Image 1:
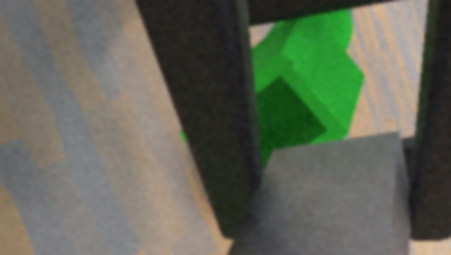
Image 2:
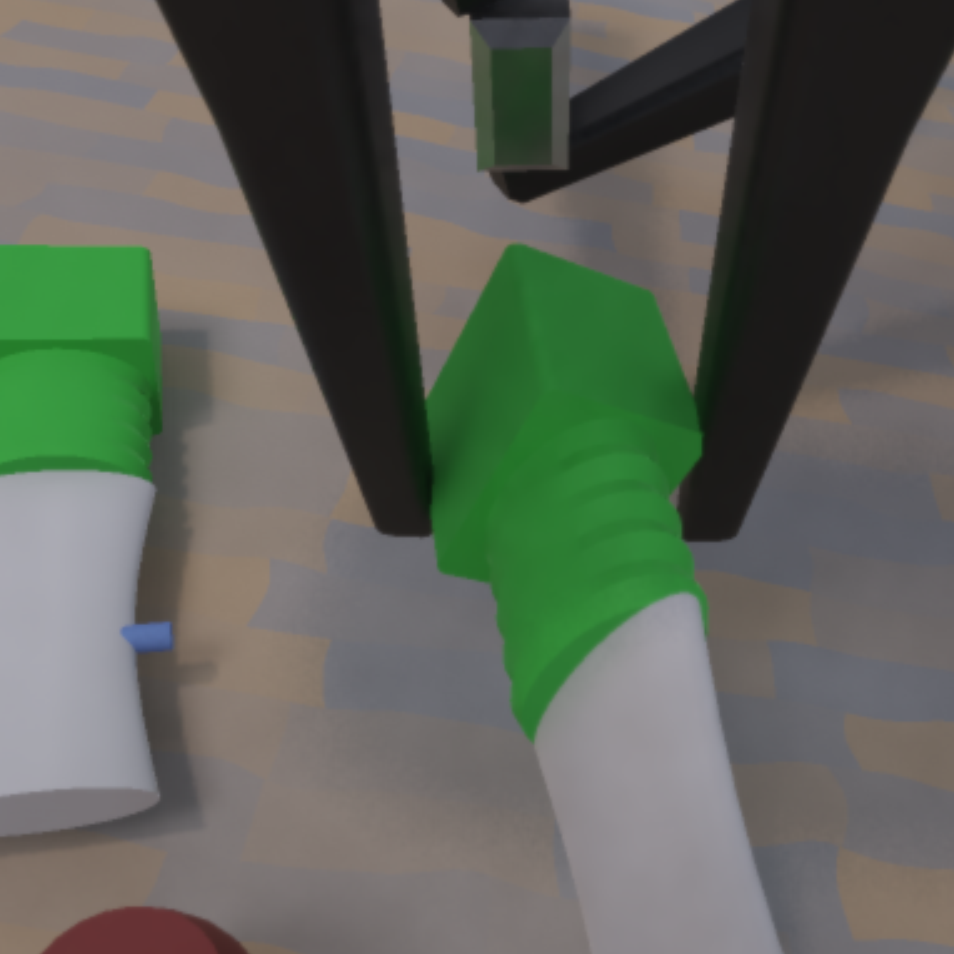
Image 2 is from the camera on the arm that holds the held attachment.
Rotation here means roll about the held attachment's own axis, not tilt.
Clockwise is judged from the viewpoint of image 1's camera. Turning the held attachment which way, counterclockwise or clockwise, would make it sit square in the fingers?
Clockwise
